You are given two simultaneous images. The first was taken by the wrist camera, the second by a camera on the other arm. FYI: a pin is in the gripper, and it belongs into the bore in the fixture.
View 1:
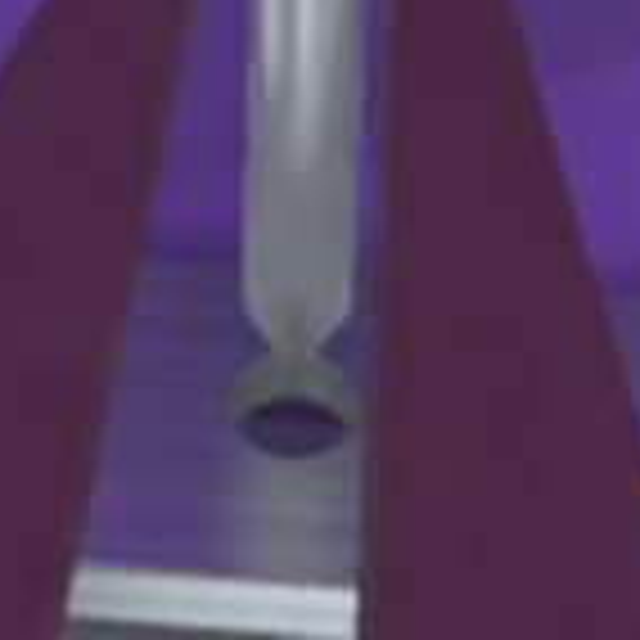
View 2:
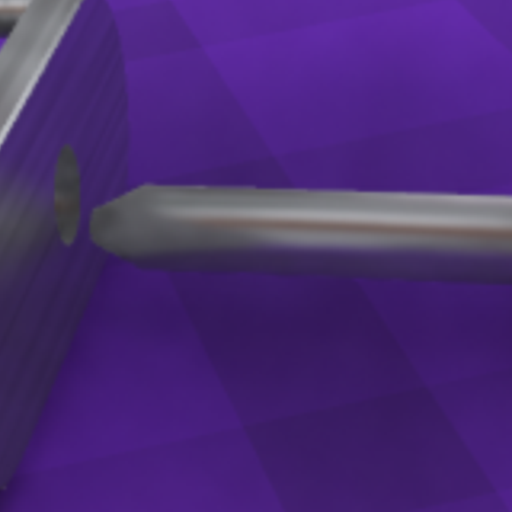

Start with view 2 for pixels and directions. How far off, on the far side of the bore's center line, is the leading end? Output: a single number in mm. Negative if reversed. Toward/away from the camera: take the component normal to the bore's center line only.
1.8
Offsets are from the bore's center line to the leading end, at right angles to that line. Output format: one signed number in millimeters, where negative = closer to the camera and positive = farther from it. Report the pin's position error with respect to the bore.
1.8
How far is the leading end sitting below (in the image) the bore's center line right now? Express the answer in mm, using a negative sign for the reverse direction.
3.2
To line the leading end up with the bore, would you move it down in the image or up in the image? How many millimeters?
3.2 mm up
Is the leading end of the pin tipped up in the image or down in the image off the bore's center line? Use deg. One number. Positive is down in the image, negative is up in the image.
-2
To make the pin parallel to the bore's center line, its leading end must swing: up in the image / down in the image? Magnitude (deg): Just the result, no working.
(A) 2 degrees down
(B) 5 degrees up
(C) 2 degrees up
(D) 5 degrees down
A
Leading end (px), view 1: [295, 345]
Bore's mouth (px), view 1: [292, 403]
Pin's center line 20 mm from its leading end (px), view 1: [302, 151]
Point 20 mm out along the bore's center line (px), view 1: [297, 215]
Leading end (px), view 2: [94, 225]
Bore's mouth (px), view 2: [67, 195]
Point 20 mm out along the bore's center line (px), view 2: [258, 193]
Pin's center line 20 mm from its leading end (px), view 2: [283, 232]
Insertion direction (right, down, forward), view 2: [-0.97, -0.03, 0.23]
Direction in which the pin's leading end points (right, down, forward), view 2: [-0.97, -0.06, 0.21]
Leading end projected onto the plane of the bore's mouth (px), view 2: [72, 225]
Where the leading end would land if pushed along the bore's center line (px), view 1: [295, 365]
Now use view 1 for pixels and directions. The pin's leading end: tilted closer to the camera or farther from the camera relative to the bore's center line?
Closer
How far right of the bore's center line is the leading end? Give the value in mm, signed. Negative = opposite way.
0.1
